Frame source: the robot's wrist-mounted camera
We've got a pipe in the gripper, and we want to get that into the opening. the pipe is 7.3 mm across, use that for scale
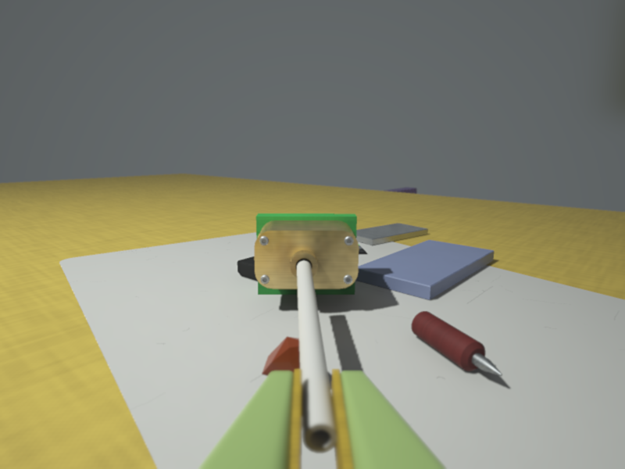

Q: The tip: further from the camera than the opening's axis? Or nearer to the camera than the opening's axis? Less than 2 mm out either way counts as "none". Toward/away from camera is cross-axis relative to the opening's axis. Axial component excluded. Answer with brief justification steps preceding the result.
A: Tip at (303, 267), opening at (303, 266)
Gap along the axis ≈ 5.5 mm
Pushed straight in, it lands at (303, 264)
Its miss has a component of 1.7 px nearer to the camera
Scale that way ≈ 1.83 px/mm
Offset = 1.7 / 1.83 = 0.9 mm
So: none
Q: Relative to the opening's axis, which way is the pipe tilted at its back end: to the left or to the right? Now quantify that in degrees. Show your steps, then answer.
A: Tip at (303, 267)
50 mm back along its center line: (307, 304)
If it were straight, that would be at (303, 305)
The difference has a component of 4.2 px to the right
At about 2.56 px/mm, that's 4.2 / 2.56 = 1.6 mm
Its back end leans asin(1.6 / 50) = 2° that way, so its tip points to the left
So: right, 2°
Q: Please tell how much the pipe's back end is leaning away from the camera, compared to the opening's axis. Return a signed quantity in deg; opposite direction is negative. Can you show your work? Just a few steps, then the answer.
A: If it were straight, the pipe would be seen about 17° from end-on
It's seen about 17° from end-on
Its back end leans 17 - 17 = 0°
So: 0
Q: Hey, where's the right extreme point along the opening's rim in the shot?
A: (312, 266)
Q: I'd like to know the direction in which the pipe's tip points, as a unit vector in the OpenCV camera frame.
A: [-0.05, -0.20, 0.98]
